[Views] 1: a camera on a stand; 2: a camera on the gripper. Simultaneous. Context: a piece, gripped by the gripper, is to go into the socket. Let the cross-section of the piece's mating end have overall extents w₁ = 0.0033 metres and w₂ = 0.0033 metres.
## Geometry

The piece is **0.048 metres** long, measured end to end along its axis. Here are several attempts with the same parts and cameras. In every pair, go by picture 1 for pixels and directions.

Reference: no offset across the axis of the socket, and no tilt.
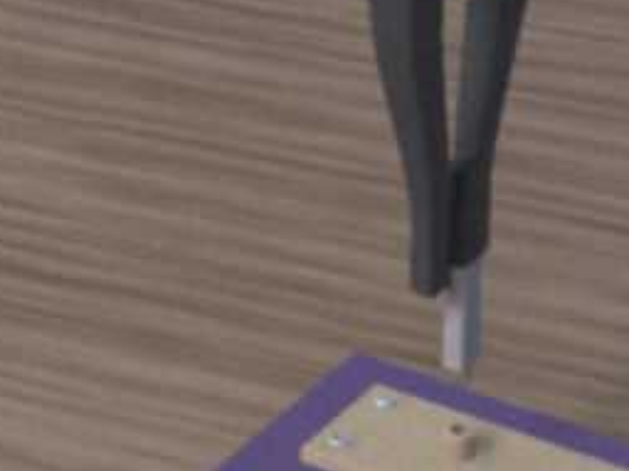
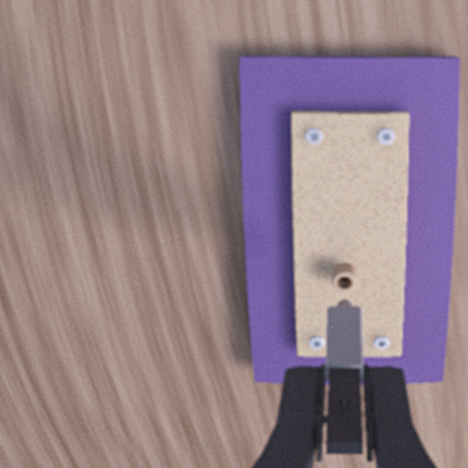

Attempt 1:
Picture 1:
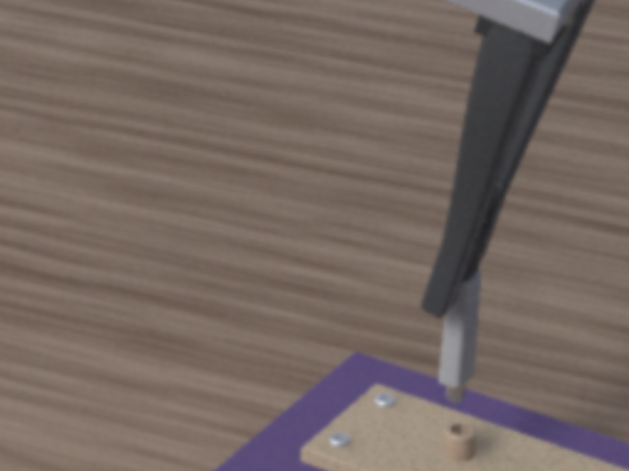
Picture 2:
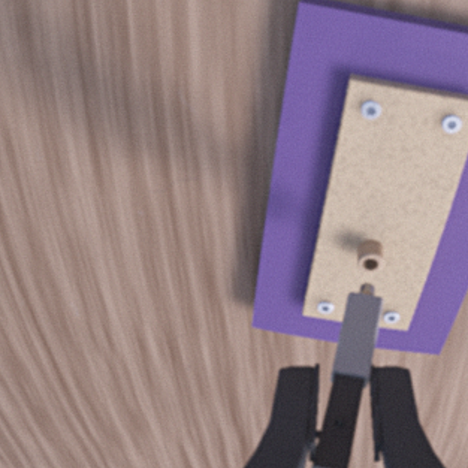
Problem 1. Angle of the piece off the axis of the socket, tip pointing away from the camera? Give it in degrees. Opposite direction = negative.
-6
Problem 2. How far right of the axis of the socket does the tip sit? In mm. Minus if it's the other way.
-1.2
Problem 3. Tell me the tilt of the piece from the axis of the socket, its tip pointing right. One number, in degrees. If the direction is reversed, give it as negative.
-3
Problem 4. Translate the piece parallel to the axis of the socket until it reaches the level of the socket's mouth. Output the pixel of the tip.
[454, 426]

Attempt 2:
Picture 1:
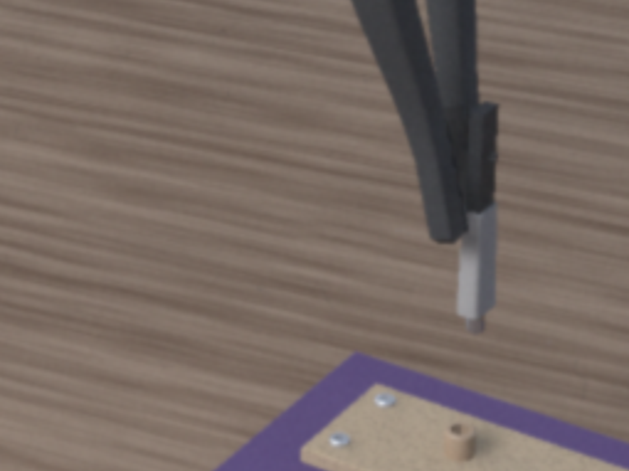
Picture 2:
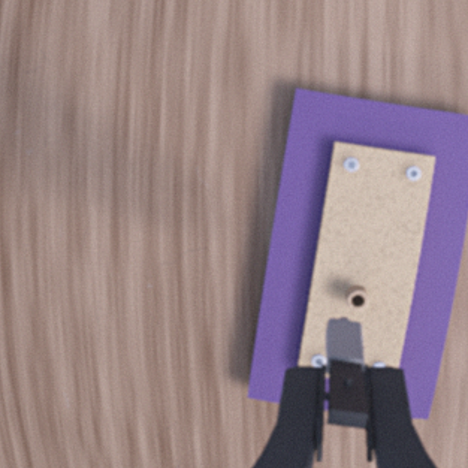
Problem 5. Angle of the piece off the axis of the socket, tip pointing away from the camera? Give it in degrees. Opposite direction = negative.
-1
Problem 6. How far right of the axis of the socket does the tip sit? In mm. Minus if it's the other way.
2.4
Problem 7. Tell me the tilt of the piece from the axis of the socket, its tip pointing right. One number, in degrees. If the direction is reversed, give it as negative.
-1
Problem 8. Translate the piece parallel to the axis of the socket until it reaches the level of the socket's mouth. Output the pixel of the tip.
[472, 418]
